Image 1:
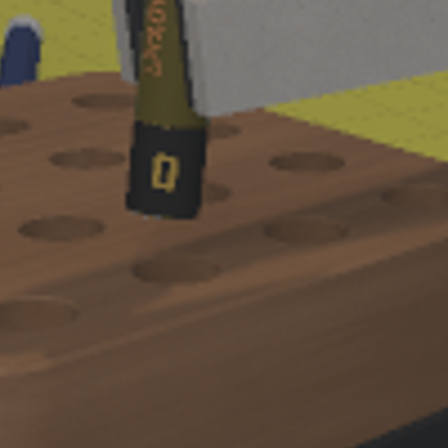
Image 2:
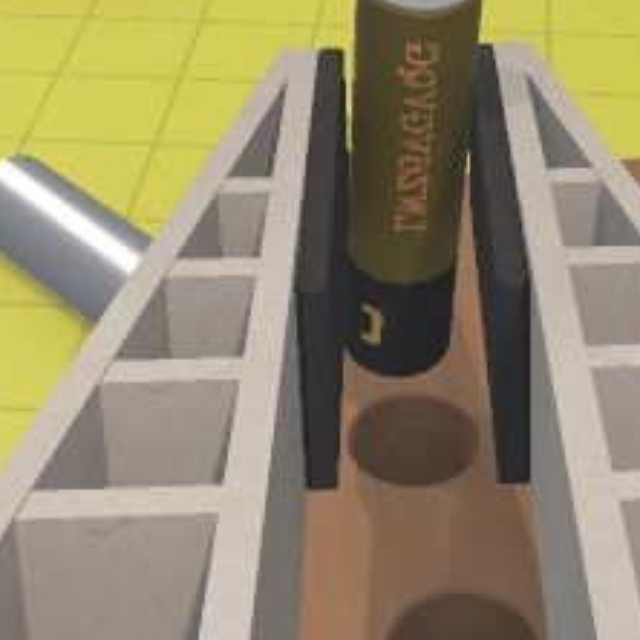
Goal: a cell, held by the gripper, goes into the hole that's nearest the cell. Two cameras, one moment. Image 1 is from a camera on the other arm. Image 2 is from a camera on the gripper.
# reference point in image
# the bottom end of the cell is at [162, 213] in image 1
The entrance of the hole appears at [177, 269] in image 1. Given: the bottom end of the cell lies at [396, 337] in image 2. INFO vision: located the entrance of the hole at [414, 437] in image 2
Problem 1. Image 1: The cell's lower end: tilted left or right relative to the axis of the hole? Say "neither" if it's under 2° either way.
Left
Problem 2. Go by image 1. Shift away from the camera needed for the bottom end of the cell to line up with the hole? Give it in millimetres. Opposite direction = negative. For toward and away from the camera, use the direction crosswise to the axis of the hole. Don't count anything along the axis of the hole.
3.2
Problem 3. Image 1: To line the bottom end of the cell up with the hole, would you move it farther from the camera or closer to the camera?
Farther
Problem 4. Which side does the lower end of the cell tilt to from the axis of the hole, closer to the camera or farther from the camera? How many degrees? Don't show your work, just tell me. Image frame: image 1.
Closer, 8°
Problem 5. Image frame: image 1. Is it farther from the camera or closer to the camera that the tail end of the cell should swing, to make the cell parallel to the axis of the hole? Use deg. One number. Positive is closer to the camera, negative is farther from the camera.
8
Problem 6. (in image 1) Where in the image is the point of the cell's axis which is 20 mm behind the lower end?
[176, 72]
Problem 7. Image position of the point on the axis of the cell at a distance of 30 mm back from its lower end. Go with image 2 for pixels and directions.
[412, 103]
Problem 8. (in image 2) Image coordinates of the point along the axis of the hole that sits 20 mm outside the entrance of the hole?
[415, 269]
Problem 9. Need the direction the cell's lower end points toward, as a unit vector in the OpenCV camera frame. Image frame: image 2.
[-0.06, 0.81, 0.59]
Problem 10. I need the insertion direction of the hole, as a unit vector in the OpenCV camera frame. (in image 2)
[-0.01, 0.90, 0.44]
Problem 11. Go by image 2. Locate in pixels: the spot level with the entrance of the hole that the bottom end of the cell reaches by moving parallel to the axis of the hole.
[396, 415]
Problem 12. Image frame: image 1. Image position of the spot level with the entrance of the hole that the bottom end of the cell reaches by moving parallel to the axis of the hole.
[164, 276]
